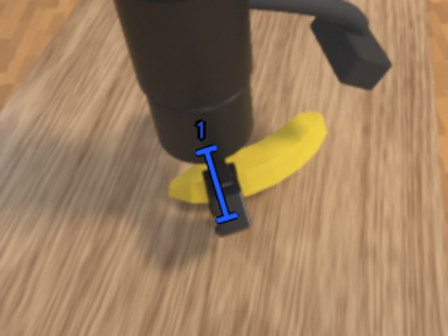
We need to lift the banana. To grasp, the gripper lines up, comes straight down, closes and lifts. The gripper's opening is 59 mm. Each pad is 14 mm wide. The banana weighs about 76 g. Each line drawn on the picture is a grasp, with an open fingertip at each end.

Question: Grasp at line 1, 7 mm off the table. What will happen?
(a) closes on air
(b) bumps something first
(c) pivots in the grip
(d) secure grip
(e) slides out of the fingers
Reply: d
